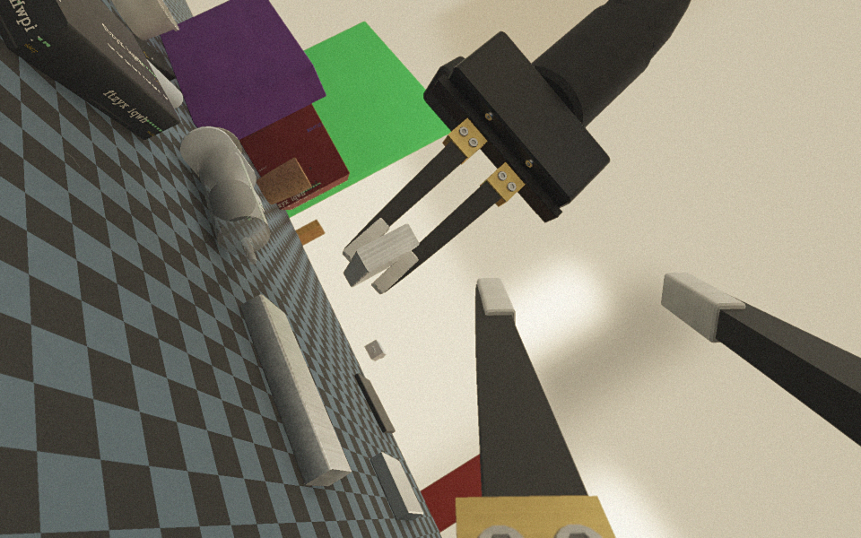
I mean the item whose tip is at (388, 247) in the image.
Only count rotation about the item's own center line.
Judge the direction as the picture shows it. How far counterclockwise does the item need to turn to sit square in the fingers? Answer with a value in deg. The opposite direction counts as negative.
13
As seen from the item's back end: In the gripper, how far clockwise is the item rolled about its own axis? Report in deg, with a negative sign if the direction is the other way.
-13
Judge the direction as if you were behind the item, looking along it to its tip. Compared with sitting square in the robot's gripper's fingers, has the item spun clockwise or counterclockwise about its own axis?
Counterclockwise
